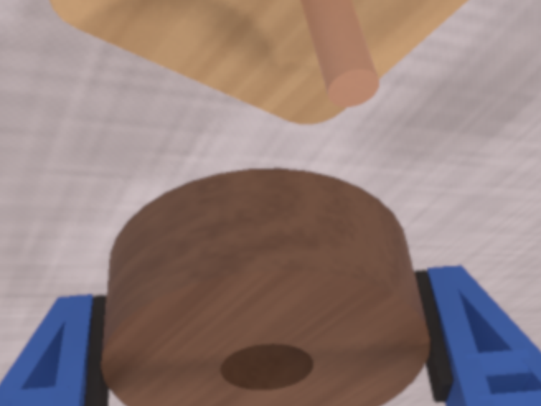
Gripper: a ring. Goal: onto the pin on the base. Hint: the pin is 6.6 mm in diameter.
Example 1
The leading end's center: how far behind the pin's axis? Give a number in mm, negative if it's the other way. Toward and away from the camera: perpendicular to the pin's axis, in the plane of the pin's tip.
12.4

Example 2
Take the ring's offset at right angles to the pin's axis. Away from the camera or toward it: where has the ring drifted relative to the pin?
Away from it

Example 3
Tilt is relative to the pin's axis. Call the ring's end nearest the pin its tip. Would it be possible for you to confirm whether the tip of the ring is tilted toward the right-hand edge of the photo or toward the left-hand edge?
It is tilted toward the right-hand edge.

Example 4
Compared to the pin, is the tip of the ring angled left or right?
Right.

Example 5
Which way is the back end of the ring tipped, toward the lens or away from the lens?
Toward the lens
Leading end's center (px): [259, 271]
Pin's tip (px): [353, 88]
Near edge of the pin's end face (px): [351, 70]
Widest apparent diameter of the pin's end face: 53 px
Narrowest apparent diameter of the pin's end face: 35 px
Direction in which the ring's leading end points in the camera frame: [-0.07, -0.79, 0.60]

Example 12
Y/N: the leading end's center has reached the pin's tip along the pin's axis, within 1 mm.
No
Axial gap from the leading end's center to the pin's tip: 14.8 mm
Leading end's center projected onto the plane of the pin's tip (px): [241, 180]
